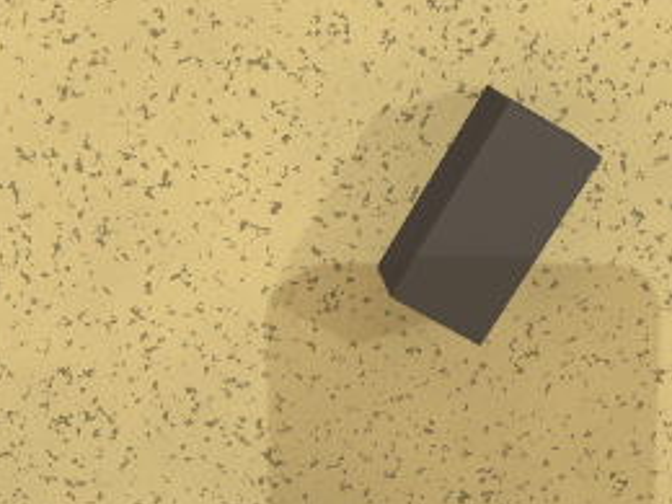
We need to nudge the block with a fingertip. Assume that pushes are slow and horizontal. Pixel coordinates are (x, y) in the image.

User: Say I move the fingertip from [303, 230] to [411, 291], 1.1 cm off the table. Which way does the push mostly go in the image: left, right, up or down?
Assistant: right

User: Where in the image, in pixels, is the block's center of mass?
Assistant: [483, 214]

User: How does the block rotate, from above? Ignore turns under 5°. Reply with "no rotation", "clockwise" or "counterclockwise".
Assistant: counterclockwise
